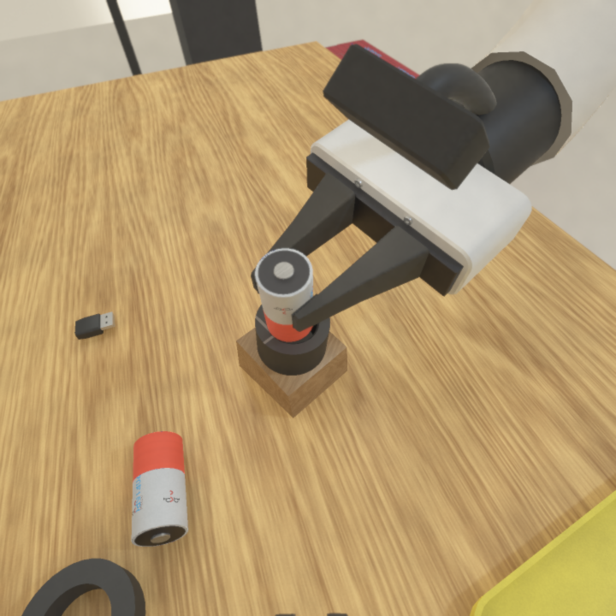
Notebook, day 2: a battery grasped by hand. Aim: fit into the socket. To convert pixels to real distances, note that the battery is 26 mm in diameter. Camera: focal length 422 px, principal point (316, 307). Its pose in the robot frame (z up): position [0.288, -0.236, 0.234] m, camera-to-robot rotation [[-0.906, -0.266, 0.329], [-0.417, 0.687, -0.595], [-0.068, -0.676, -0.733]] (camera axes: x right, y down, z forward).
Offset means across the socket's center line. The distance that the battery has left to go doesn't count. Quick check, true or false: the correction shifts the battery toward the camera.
False

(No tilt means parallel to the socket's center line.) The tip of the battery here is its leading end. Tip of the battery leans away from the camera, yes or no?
Yes

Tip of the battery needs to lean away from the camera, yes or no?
No

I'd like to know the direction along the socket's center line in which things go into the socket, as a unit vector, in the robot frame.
[0.19, -0.07, -0.98]

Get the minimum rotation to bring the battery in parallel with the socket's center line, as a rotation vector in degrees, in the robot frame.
[8, -1, 2]

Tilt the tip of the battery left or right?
Left

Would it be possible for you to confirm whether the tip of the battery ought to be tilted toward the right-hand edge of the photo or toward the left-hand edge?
It ought to be tilted toward the left-hand edge.

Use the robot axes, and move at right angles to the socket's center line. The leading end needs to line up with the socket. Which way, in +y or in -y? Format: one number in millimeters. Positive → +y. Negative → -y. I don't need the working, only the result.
-1.9

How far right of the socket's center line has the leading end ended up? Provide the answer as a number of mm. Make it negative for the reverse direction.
-1.6

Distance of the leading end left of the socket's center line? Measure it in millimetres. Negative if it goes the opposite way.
+1.6
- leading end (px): (290, 320)
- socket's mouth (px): (292, 321)
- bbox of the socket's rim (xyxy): [268, 300, 317, 342]
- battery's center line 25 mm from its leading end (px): (287, 298)
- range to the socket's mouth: 23.8 cm
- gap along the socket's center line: 2.7 mm
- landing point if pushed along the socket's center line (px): (289, 323)
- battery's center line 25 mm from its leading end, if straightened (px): (291, 293)
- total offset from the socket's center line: 2.1 mm
